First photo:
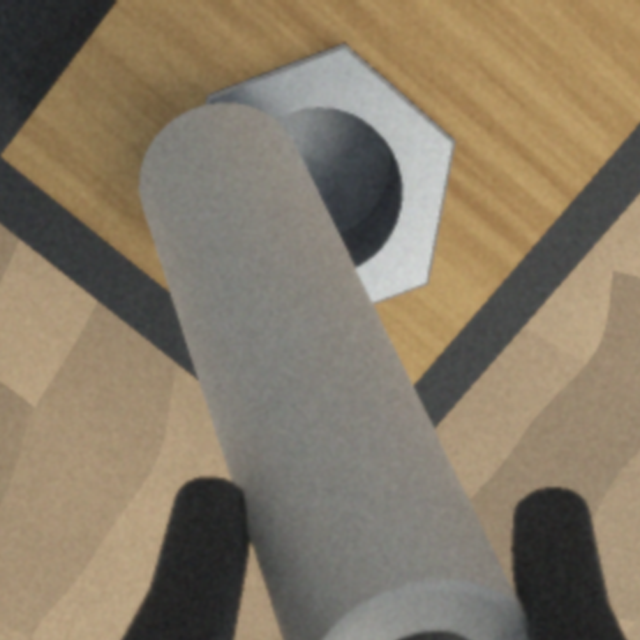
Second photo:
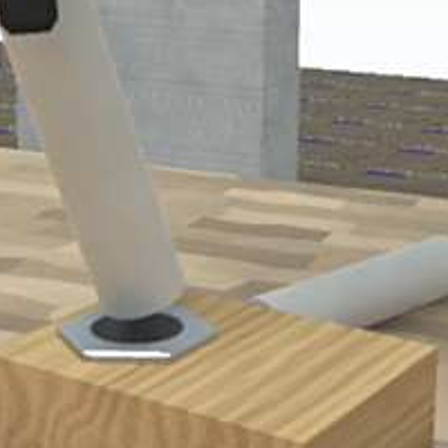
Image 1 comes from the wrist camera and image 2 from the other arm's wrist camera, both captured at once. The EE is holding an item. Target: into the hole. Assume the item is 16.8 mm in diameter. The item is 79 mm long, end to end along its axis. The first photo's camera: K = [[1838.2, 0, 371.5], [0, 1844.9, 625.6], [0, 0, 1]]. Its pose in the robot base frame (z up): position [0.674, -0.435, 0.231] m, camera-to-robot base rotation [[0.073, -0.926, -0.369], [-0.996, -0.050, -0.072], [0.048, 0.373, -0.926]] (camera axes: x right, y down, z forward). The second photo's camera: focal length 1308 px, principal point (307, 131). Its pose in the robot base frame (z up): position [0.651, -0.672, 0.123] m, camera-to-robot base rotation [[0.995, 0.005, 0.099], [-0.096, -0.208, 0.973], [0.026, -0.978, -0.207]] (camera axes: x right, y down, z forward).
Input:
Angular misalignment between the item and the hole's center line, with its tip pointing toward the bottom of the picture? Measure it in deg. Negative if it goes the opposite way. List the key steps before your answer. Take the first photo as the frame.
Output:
Tip at (221, 182)
50 mm back along its center line: (330, 452)
If it were straight, that would be at (203, 280)
The difference has a component of 183.1 px toward the bottom of the picture
At about 12.47 px/mm, that's 183.1 / 12.47 = 14.7 mm
Its rear end leans asin(14.7 / 50) = 17° that way, so its tip points toward the top of the picture
Answer: -17
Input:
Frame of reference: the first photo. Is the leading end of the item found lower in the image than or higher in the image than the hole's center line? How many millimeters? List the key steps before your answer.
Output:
Tip at (221, 182), hole at (320, 193)
Gap along the axis ≈ 3.1 mm
Pushed straight in, it lands at (222, 177)
Its miss has a component of 16.3 px toward the top of the picture
Scale that way ≈ 9.86 px/mm
Offset = 16.3 / 9.86 = 1.7 mm
Answer: 1.7 mm higher
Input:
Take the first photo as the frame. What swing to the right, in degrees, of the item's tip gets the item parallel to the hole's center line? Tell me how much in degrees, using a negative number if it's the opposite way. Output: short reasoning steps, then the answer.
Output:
Tip at (221, 182)
50 mm back along its center line: (330, 452)
If it were straight, that would be at (203, 280)
The difference has a component of 123.0 px to the right
At about 12.7 px/mm, that's 123.0 / 12.7 = 9.7 mm
Its rear end leans asin(9.7 / 50) = 11° that way, so its tip points to the left
Answer: 11
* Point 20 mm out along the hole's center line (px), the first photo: (324, 226)
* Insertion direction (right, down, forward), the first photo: [-0.05, -0.37, 0.93]
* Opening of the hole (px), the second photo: (137, 327)
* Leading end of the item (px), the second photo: (143, 293)
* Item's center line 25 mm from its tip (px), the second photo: (104, 181)
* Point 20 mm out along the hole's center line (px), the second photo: (136, 222)
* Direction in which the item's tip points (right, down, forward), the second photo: [0.23, 0.87, 0.43]
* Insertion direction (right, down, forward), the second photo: [-0.03, 0.98, 0.21]
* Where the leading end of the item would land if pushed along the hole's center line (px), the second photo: (143, 308)
